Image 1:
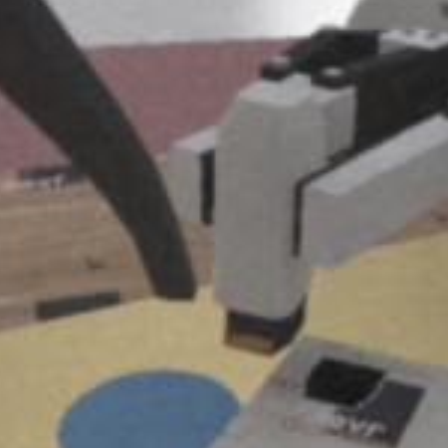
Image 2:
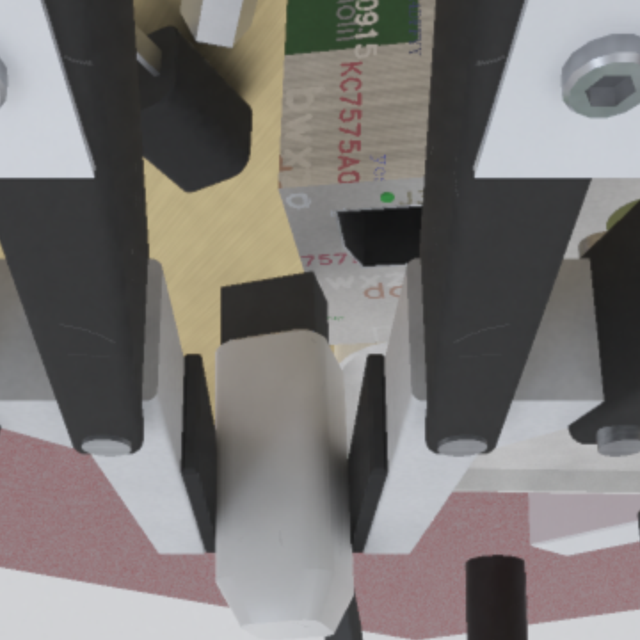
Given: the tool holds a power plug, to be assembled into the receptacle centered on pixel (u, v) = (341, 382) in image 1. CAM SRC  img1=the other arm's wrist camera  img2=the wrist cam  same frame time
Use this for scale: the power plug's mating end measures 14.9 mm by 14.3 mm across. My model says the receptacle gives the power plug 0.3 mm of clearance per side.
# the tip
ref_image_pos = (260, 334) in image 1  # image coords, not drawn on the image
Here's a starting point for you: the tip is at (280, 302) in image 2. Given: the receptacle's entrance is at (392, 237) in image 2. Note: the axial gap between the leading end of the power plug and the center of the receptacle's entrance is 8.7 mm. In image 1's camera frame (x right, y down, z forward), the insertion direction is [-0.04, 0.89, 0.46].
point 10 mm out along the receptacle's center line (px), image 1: (343, 342)

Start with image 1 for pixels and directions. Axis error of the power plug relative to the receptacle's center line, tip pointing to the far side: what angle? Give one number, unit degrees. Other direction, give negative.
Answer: 1
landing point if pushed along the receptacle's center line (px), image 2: (282, 252)

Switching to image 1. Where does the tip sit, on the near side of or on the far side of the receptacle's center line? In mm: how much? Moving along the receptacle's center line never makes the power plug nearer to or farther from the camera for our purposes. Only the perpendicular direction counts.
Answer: far side, 5 mm
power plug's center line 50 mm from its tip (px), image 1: (274, 98)
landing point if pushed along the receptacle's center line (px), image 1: (261, 369)
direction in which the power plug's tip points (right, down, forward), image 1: [-0.10, 0.88, 0.47]

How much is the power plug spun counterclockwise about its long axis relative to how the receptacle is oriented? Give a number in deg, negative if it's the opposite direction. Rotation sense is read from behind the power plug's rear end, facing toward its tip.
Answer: 5

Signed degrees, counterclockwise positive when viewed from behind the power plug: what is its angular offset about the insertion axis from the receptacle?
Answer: +5
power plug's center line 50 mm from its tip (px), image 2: (288, 623)

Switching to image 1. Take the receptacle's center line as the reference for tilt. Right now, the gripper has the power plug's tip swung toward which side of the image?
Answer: Left

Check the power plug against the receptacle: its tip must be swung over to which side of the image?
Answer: Right

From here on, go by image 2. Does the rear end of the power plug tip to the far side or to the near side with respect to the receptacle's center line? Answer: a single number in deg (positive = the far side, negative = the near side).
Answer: -1

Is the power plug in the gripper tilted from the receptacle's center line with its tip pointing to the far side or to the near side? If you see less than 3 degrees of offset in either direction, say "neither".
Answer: neither

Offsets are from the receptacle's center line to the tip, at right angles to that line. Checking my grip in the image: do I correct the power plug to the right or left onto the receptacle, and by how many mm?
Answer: Right, 17 mm
